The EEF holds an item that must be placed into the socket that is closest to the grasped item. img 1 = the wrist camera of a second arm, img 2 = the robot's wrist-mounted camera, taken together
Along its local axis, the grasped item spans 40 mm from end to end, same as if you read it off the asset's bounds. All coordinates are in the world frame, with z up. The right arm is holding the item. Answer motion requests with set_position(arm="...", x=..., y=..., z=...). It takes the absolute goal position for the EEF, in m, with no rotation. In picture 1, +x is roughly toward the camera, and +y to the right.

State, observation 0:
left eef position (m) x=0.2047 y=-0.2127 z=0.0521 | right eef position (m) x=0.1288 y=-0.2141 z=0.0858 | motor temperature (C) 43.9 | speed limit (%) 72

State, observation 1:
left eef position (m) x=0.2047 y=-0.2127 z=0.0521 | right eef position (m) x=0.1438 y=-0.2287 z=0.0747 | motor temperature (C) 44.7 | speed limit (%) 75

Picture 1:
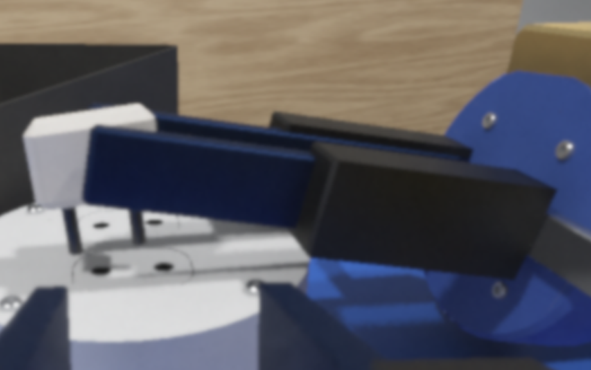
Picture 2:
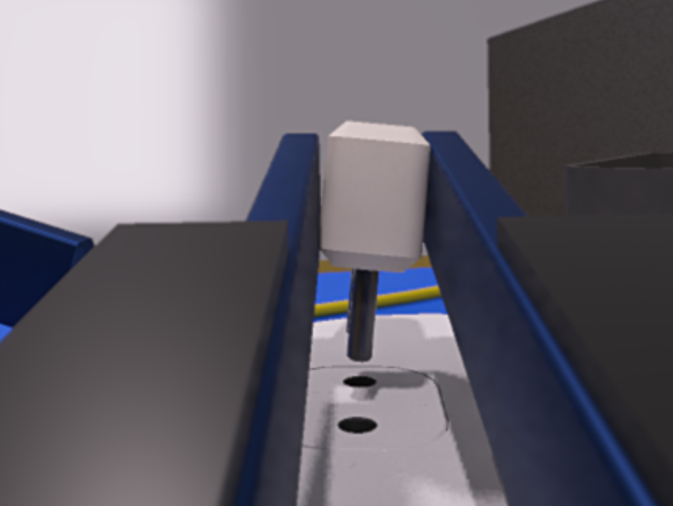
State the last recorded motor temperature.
44.7 C

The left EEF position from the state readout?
x=0.2047 y=-0.2127 z=0.0521

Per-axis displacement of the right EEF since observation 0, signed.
x=0.0150 y=-0.0146 z=-0.0111

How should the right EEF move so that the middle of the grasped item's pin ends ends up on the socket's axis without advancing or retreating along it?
set_position(arm="right", x=0.1435, y=-0.2219, z=0.0747)

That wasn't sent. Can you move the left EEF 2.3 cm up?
set_position(arm="left", x=0.2047, y=-0.2127, z=0.0751)
